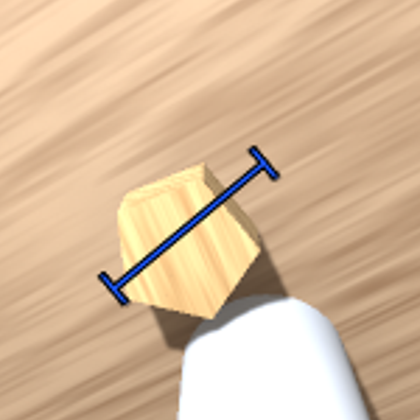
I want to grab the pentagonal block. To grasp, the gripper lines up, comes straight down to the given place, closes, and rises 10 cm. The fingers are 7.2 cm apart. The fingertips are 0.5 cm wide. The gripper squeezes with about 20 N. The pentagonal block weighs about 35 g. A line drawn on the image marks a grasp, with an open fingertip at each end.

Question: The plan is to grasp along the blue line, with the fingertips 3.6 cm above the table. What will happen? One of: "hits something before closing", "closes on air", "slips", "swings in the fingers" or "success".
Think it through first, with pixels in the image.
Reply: Open fingertips: (113, 288) and (264, 163)
Way in: clear.
Between the pads: nothing. They close 0.7 cm short of it.
Answer: closes on air
